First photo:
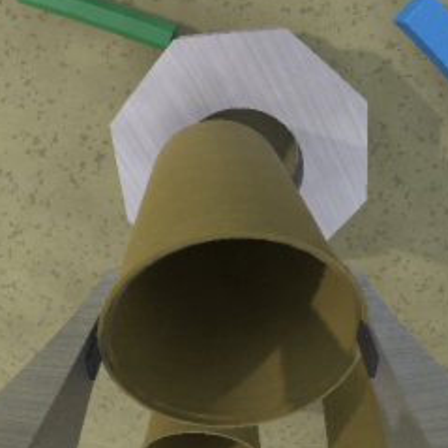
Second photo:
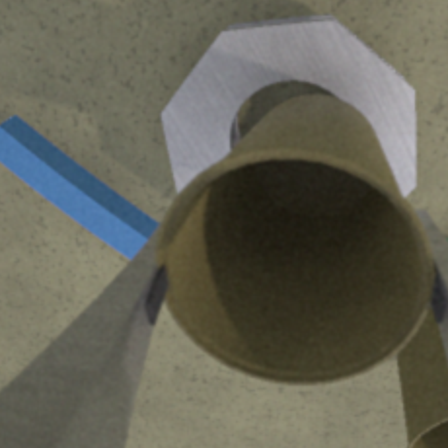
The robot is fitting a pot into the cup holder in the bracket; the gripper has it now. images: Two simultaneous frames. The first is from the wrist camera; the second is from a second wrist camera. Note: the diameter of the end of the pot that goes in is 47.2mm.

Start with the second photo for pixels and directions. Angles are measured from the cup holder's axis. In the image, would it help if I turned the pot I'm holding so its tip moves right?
No
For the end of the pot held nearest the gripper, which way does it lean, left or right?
left
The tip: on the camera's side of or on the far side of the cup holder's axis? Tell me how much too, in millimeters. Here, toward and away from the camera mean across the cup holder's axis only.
0.7 mm to the far side
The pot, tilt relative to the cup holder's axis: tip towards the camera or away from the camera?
away
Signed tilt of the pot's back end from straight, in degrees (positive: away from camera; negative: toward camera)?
-4°
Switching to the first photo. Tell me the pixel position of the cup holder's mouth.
[240, 170]
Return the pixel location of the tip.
[217, 182]
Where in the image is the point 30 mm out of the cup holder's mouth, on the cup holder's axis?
[240, 202]
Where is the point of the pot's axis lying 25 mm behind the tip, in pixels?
[220, 217]
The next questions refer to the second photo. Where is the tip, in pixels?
[315, 158]
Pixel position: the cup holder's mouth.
[293, 142]
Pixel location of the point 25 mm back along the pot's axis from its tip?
[310, 184]
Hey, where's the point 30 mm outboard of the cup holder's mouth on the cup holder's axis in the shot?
[291, 175]
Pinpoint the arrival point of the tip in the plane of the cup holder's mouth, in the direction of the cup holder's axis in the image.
[314, 144]
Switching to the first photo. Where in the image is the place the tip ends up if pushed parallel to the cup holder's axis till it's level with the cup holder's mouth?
[218, 169]
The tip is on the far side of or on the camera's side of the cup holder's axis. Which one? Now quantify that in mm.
0.1 mm to the camera's side
